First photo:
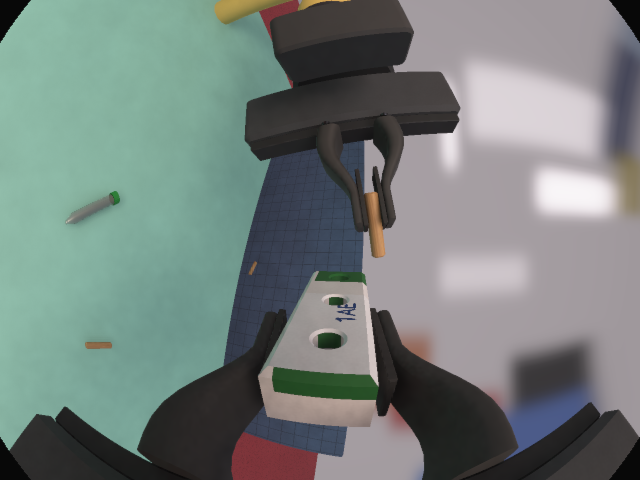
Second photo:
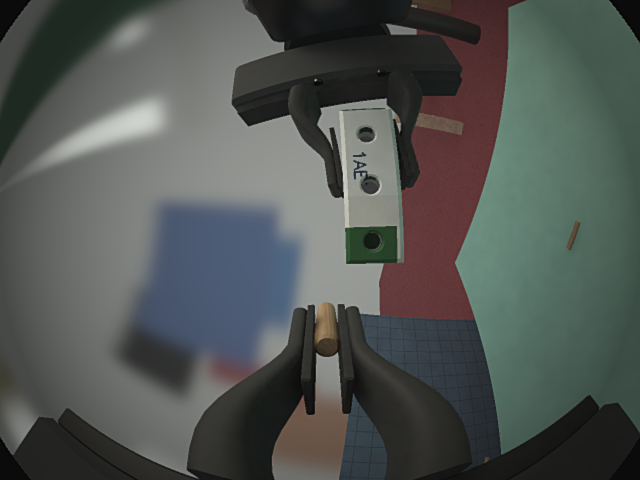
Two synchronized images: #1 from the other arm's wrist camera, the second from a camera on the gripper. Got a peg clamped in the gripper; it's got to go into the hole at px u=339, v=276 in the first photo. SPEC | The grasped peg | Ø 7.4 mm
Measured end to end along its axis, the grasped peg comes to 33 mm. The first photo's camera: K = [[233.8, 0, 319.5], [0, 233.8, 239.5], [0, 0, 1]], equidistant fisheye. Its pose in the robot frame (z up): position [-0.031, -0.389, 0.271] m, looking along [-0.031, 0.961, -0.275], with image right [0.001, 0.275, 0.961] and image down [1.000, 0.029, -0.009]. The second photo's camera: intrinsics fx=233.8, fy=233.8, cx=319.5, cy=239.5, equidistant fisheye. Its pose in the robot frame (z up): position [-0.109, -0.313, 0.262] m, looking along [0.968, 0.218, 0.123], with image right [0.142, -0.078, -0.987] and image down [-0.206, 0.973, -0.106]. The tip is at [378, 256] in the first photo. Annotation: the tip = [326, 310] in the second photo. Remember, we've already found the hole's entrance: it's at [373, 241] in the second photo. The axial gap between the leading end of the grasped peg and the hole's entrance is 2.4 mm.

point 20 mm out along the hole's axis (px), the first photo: [340, 229]
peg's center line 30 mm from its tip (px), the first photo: [371, 199]
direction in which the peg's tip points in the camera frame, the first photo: [0.16, 0.98, 0.14]
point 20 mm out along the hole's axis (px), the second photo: [376, 241]
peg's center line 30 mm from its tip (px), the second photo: [327, 341]
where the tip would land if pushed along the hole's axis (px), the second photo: [327, 308]
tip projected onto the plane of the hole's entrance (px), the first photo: [378, 260]
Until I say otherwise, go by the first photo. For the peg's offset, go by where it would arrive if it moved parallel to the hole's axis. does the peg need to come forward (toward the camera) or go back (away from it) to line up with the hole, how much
forward, 28.1 mm
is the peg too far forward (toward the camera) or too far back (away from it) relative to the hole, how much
too far back, 28.1 mm
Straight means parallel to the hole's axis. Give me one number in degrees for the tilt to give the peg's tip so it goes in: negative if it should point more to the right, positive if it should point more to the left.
+9°
